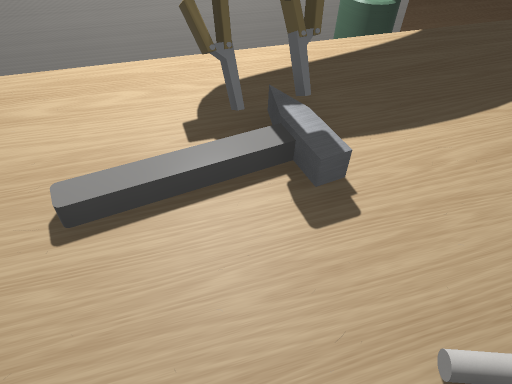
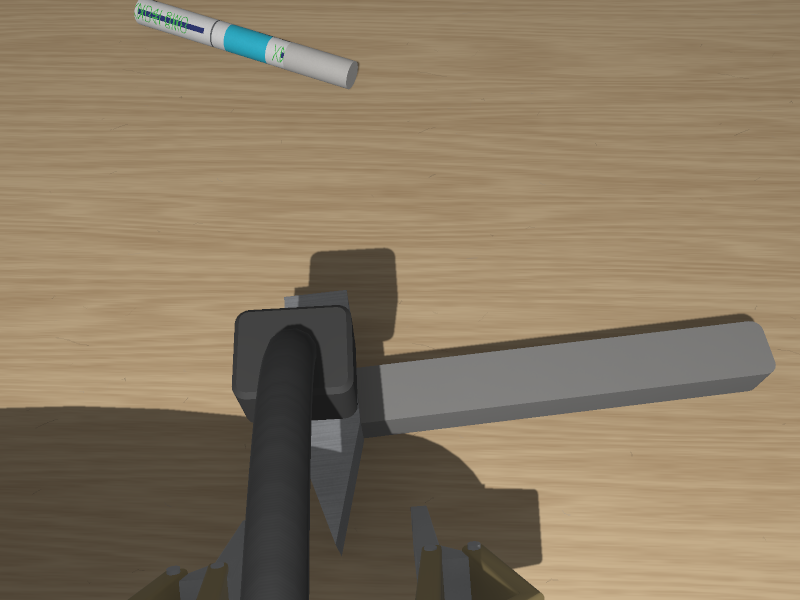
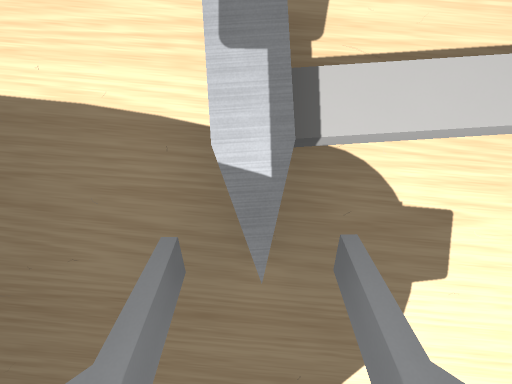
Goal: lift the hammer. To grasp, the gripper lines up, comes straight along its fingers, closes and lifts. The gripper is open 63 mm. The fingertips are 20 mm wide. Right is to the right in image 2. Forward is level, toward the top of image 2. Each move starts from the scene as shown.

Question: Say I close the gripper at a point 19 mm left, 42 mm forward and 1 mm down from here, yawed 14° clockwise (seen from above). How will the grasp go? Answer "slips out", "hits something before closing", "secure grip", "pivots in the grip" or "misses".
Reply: secure grip

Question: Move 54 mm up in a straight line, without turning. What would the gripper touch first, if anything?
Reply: Nothing

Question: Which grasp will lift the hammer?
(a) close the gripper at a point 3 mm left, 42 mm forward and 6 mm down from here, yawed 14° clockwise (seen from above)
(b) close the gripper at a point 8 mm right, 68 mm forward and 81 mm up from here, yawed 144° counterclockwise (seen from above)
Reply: (a)
